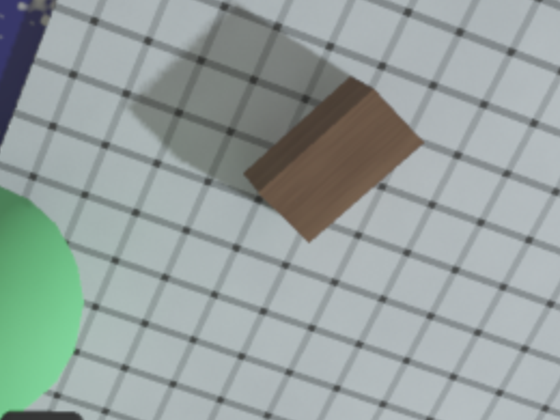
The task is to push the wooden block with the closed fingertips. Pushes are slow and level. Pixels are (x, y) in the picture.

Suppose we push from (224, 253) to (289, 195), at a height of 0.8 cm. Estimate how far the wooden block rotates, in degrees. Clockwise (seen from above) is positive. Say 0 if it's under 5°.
0
